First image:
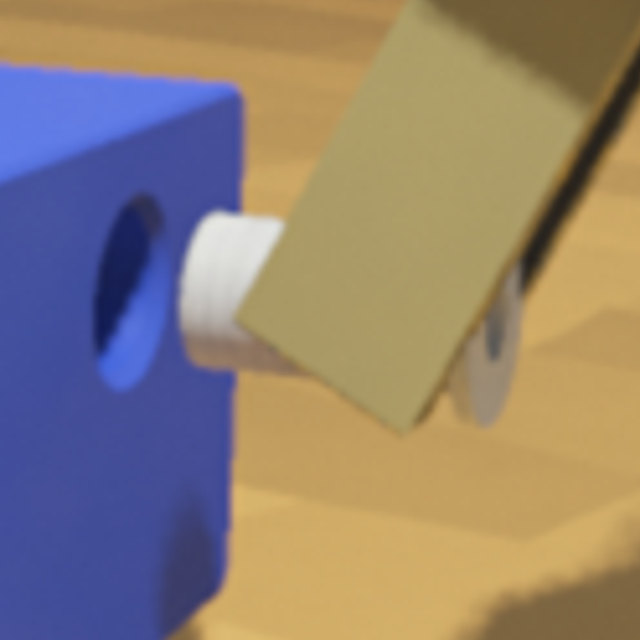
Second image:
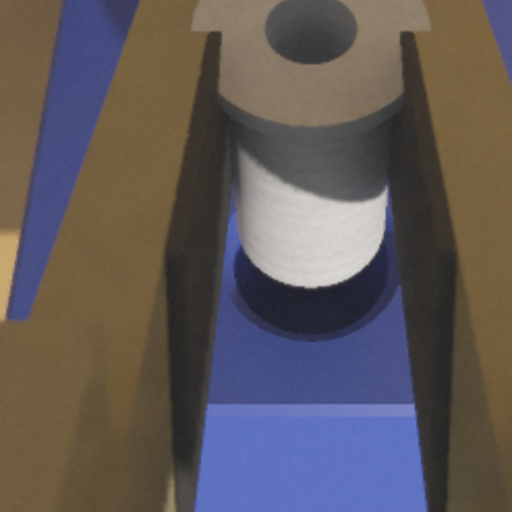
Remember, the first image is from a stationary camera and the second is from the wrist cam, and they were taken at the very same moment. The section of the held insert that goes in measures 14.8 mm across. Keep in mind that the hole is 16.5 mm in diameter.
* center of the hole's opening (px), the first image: (132, 290)
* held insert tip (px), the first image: (209, 290)
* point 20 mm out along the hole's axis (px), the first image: (321, 310)
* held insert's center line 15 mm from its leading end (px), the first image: (352, 305)
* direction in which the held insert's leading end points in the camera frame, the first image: [-0.96, -0.04, 0.28]
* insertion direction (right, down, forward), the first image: [-0.96, -0.03, 0.28]
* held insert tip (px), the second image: (310, 219)
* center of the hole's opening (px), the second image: (311, 254)
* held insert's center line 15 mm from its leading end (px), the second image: (310, 131)
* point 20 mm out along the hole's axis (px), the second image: (311, 144)
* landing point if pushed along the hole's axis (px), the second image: (310, 261)
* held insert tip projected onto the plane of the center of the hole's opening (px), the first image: (133, 282)
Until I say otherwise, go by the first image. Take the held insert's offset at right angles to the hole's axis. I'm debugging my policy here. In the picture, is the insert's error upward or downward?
Upward
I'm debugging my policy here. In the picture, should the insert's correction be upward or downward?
Downward
